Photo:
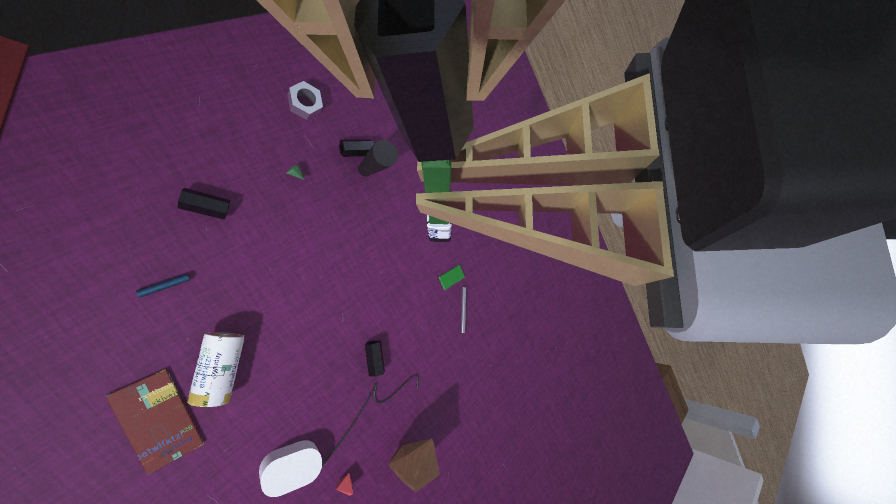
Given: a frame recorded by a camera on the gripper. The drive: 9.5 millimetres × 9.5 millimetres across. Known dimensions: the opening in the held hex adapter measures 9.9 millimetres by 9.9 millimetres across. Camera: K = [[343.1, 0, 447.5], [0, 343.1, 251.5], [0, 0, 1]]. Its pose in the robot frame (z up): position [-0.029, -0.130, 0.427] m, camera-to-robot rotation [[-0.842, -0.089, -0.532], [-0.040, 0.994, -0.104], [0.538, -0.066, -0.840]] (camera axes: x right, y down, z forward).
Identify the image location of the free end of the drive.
[436, 151]

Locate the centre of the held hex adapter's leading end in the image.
[437, 132]

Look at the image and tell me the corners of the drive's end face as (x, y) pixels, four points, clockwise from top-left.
[424, 139], [449, 140], [448, 162], [423, 162]

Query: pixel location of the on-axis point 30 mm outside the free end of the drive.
[434, 86]

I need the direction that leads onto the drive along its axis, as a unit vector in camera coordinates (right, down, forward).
[-0.01, 0.21, 0.98]

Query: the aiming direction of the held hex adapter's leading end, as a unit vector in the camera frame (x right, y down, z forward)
[0.11, 0.22, 0.97]

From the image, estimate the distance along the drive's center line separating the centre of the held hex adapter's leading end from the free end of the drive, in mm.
12.1 mm

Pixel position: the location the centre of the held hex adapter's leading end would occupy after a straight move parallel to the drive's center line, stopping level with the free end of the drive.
[437, 153]

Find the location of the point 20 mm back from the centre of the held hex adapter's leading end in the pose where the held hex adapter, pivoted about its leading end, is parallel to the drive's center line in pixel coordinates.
[435, 82]

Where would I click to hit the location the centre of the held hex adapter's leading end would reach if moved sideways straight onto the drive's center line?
[435, 129]

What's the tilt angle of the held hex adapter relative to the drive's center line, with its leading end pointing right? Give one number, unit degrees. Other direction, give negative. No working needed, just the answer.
7

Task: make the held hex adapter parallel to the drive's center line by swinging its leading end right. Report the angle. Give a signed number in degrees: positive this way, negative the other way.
-7

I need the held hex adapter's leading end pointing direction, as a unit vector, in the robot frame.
[-0.63, 0.11, -0.77]

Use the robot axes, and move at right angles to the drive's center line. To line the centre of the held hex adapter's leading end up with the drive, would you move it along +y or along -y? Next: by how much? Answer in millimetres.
-y, 0.7 mm

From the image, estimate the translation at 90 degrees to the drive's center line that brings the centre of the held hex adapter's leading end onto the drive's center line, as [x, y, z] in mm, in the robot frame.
[0.3, -0.7, -0.3]

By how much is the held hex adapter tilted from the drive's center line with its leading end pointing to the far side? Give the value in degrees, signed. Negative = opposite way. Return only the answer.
-1

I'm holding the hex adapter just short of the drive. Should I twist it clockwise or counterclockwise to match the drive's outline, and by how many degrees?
Clockwise, 2 degrees.

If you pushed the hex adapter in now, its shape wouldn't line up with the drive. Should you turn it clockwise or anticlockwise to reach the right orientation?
Turn it clockwise.

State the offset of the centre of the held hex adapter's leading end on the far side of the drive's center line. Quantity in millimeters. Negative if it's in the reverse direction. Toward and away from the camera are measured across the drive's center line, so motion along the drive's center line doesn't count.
-0.7
